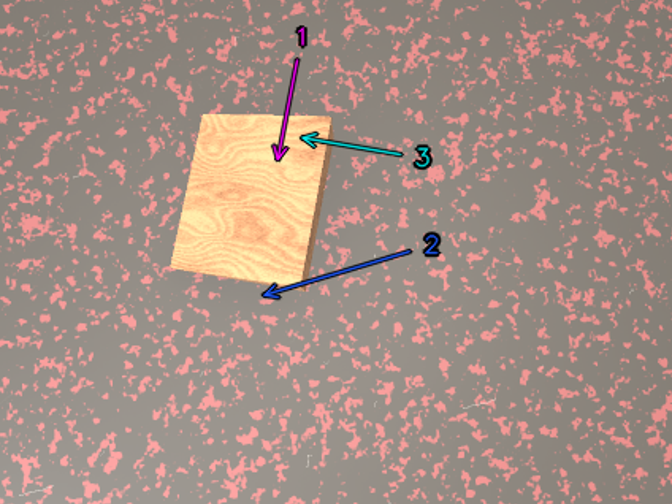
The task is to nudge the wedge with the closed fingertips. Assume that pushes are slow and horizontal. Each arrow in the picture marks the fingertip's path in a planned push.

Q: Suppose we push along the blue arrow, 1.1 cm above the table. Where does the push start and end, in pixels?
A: From (409, 251) to (264, 294)

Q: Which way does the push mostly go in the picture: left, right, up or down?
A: left

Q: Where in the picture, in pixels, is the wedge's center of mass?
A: (268, 201)

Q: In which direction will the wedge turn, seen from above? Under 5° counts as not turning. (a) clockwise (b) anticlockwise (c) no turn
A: a
